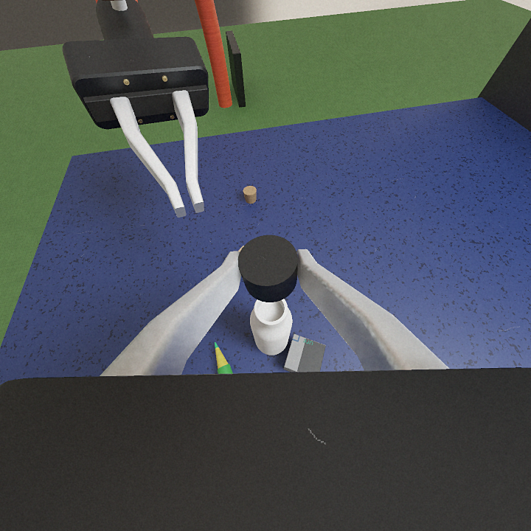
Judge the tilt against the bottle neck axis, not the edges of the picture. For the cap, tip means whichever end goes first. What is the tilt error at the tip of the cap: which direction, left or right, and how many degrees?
Right, 4°

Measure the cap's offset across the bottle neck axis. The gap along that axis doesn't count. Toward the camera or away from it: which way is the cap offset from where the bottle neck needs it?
Toward
